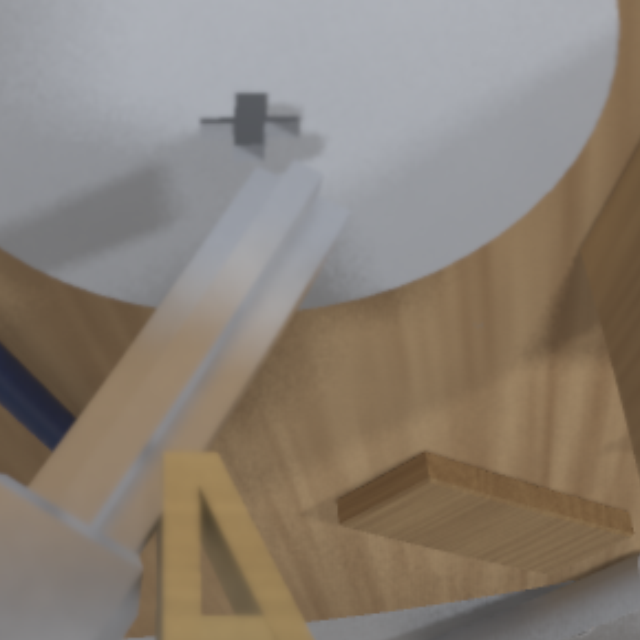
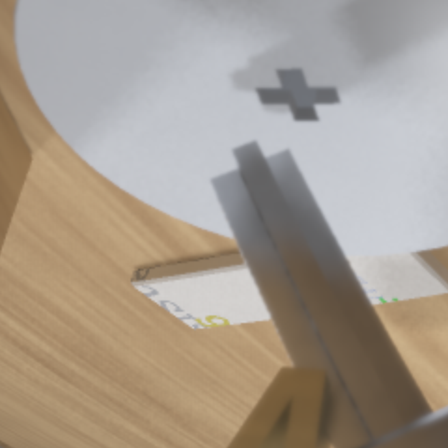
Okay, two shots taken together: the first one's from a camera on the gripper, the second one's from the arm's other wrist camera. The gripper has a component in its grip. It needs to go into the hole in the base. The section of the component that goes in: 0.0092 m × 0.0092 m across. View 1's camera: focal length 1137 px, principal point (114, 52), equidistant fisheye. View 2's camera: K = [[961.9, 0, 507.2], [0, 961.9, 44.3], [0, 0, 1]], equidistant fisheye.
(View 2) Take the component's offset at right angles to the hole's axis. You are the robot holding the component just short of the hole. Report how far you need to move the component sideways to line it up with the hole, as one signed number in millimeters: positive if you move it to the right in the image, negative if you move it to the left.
+3.3 mm
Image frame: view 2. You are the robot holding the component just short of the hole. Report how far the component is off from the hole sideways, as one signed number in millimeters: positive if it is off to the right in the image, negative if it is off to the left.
-3.3 mm
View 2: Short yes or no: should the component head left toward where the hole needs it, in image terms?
No
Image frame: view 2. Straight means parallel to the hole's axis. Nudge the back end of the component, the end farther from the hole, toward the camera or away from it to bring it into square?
Away from it
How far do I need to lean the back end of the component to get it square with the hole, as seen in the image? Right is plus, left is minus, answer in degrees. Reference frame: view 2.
-28°
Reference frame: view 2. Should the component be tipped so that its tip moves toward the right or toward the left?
Its tip should move toward the right.
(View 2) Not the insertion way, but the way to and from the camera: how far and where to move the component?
2.5 mm closer to the camera
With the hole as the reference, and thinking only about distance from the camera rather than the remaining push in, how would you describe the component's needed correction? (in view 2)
Closer to the camera
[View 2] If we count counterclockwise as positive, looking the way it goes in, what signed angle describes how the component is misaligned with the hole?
-5°
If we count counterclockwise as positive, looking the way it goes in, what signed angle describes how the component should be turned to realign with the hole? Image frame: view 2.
5°
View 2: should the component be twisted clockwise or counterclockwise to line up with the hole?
counterclockwise
